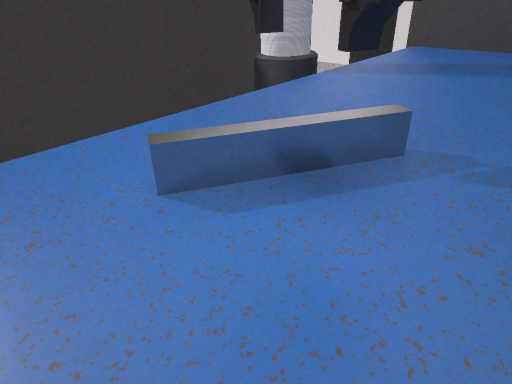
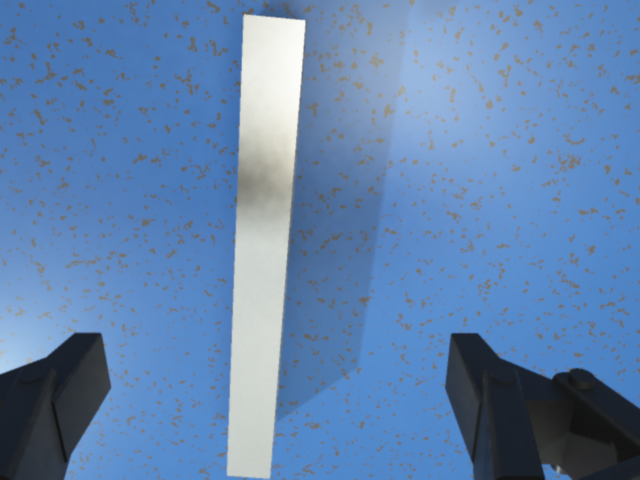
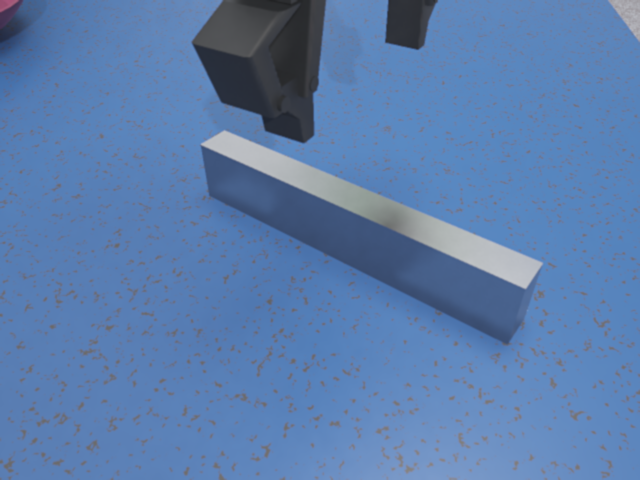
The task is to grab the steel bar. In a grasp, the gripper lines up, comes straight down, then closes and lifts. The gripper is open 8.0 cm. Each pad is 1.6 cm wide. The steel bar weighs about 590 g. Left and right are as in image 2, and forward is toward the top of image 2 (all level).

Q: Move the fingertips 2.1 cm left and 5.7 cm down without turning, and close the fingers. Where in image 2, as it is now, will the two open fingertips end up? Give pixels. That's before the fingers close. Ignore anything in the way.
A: [107, 261] and [346, 262]

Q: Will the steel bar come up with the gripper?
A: Yes.

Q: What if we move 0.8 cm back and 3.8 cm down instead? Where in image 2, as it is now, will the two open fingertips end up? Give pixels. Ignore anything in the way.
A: [157, 310] and [417, 310]

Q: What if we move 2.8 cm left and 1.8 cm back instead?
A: [6, 423] and [329, 423]

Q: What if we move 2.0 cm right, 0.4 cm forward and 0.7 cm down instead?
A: [198, 331] and [524, 331]

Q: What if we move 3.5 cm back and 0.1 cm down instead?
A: [128, 472] and [434, 472]

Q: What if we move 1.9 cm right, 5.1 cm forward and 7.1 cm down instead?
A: [224, 98] and [471, 98]

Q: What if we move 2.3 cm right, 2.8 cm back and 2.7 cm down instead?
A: [230, 387] and [495, 387]

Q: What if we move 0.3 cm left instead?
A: [95, 361] and [436, 361]
